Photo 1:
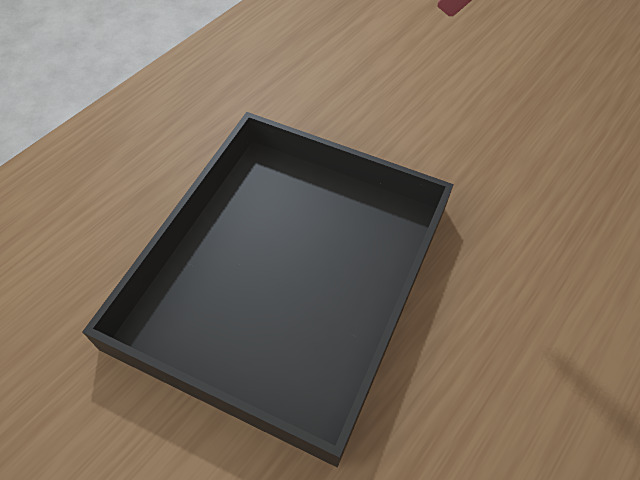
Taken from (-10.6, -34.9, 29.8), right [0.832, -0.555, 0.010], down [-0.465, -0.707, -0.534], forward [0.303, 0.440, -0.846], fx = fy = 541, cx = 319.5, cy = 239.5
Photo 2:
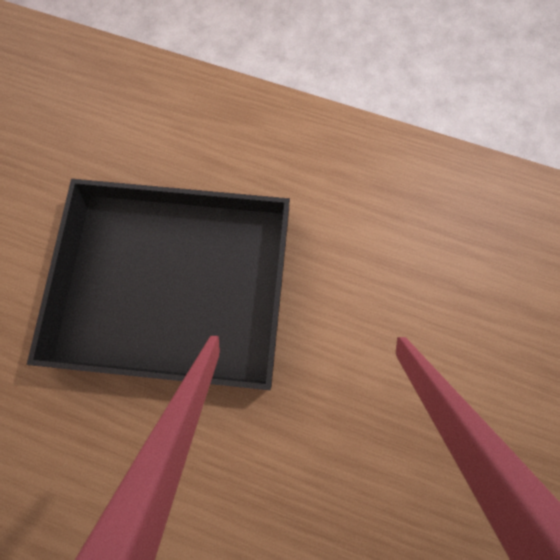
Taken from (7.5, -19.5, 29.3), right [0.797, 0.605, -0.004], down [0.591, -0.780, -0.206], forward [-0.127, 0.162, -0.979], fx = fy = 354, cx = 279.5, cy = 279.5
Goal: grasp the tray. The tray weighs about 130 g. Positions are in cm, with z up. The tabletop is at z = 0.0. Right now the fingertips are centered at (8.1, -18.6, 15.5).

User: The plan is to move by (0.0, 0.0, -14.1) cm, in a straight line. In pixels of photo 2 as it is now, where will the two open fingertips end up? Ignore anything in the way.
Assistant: (250, 349) and (338, 349)

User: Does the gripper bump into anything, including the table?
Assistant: No.
